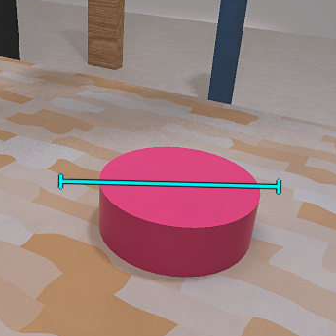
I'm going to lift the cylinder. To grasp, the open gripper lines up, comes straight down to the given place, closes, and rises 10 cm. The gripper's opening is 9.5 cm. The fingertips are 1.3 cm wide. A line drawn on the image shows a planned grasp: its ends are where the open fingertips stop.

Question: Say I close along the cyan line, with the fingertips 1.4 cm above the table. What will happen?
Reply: It's held firmly, and lifts cleanly.
